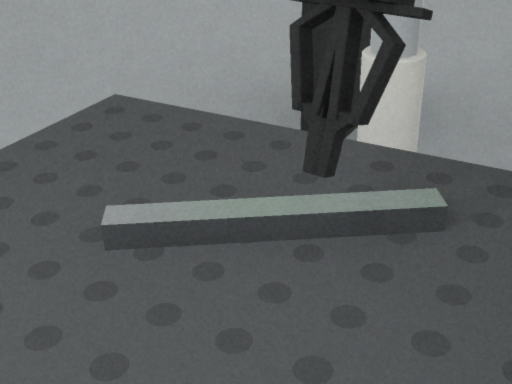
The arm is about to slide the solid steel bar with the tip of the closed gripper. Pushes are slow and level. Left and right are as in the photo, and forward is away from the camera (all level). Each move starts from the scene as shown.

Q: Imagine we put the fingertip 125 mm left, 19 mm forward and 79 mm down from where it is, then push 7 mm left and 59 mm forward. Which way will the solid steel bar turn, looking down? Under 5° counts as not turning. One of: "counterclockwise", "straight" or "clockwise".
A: clockwise

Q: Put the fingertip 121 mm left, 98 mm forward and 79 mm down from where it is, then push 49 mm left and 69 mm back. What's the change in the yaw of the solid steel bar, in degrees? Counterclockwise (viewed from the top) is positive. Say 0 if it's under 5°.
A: 14

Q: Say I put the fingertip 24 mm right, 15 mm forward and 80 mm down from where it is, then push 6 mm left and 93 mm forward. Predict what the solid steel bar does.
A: It slides, and turns counterclockwise by about 30° (seen from above).
